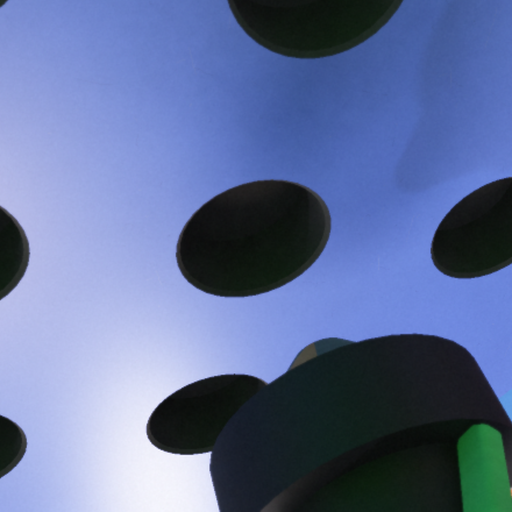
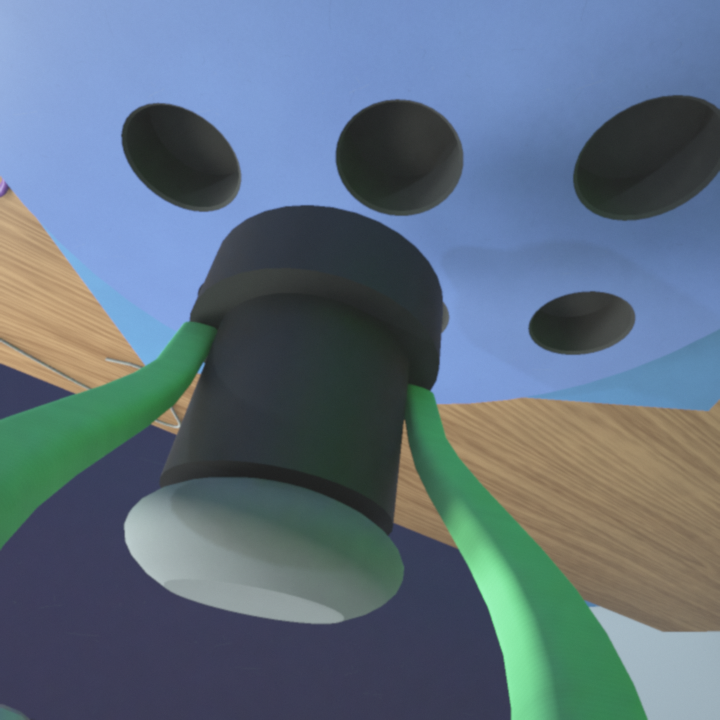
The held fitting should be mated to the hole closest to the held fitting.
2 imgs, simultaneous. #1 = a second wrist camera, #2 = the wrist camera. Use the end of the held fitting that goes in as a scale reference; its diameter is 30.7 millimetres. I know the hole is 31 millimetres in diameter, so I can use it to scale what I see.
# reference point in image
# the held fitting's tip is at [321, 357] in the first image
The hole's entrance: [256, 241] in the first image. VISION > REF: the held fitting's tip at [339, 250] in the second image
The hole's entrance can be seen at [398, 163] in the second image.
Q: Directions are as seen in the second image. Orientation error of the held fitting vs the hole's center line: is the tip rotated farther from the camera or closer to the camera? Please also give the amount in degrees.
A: 0°
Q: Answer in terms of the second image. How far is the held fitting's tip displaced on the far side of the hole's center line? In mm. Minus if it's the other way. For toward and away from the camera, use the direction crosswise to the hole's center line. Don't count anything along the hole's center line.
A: 14
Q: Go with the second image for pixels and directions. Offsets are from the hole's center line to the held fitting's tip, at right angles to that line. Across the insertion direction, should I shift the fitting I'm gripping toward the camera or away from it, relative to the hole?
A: I should shift it toward the camera.
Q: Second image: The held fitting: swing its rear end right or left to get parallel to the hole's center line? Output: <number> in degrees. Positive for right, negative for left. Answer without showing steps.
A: 0
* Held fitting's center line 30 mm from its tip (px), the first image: [375, 490]
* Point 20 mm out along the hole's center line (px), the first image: [283, 313]
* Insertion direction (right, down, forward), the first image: [-0.34, -0.64, 0.69]
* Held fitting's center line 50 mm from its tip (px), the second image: [298, 422]
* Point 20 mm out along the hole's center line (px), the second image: [390, 213]
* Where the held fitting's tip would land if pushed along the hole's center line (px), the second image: [352, 198]
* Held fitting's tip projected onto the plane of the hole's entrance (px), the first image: [291, 283]
